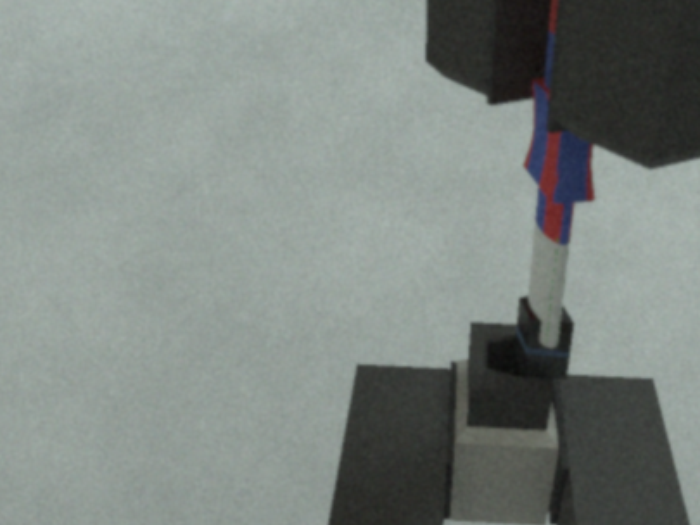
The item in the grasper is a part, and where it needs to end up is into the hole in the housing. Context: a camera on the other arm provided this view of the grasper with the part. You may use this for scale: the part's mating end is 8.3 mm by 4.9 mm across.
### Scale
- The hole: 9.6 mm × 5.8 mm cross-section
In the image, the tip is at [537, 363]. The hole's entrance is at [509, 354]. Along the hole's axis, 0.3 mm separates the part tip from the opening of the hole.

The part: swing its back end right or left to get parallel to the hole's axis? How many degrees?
right, 1°

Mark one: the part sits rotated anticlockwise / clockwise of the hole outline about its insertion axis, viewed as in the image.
anticlockwise

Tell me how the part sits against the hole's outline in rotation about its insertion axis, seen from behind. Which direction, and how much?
Counterclockwise, 12 degrees

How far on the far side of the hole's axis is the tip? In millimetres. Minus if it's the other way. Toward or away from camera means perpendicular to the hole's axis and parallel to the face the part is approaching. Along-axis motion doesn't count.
-1

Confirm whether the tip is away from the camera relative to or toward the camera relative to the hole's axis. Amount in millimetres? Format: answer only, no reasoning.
toward, 1 mm

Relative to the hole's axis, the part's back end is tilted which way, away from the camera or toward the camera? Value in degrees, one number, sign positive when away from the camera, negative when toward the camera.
2

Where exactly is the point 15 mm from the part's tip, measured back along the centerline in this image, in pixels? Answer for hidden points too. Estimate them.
[549, 258]

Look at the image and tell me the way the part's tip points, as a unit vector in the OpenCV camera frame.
[-0.01, 0.84, 0.54]

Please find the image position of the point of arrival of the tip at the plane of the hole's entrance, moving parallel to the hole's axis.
[537, 365]

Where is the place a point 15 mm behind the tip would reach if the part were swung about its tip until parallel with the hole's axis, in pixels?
[552, 260]

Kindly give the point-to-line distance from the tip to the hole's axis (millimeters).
4 mm
